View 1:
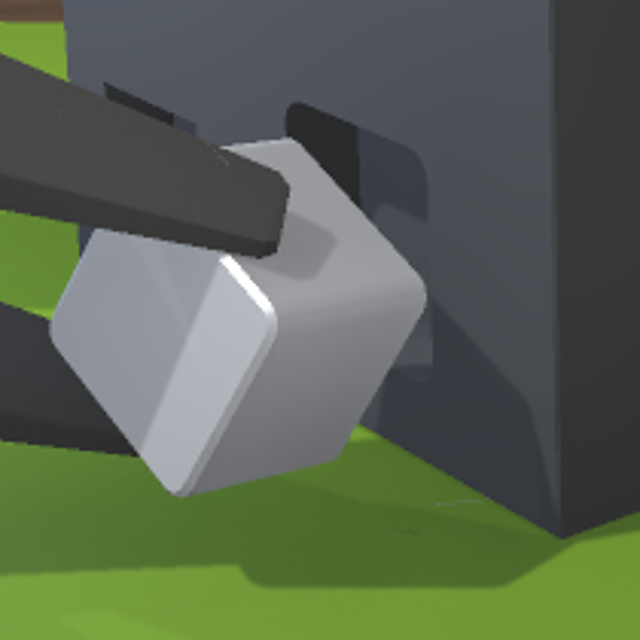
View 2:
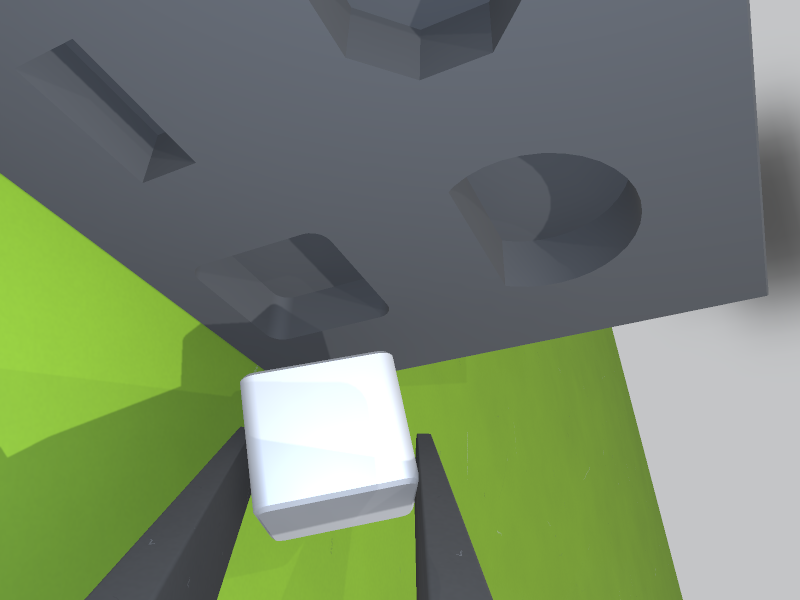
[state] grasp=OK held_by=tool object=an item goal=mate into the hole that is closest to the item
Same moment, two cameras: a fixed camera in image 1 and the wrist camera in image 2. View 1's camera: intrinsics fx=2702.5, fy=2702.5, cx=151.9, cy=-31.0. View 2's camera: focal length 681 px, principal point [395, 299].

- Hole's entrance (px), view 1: [356, 238]
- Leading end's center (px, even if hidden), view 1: [311, 298]
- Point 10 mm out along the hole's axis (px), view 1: [282, 259]
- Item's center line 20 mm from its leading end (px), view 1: [171, 324]
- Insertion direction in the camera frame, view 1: [0.85, -0.18, 0.49]
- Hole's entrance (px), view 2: [295, 292]
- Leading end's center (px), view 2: [320, 388]
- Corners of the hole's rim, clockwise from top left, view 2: [186, 269], [320, 228], [395, 313], [275, 342]
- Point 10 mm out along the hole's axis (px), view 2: [288, 340]
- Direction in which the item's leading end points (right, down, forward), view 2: [-0.20, -0.86, 0.47]
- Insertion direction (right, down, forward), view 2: [0.03, -0.83, 0.56]
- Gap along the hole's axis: 13.9 mm
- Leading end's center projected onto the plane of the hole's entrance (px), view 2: [327, 323]
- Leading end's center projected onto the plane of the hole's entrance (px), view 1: [418, 267]
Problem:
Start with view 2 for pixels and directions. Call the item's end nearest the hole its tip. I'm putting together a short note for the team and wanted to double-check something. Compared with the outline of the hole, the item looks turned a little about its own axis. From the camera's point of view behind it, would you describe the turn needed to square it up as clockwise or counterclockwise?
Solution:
Counterclockwise
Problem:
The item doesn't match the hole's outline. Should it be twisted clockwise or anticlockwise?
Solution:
anticlockwise
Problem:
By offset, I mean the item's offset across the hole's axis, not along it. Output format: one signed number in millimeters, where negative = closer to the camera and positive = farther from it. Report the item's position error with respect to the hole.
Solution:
9.2
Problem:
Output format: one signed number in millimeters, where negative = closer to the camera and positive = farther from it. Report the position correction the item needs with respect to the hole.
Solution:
-9.2
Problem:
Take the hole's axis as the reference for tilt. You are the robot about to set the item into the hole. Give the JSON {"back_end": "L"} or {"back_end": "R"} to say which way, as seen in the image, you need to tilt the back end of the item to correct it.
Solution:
{"back_end": "L"}
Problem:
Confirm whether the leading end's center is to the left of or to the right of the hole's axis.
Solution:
Right
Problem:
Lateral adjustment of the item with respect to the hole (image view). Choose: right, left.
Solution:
Left
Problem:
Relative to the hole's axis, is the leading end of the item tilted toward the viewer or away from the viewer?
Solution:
Toward
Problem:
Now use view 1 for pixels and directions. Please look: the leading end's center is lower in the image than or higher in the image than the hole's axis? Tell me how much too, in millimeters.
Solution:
Lower, 4.9 mm
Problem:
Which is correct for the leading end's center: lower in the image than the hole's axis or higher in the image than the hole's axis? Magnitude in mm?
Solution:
Lower, 4.9 mm
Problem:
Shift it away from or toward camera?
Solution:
Away
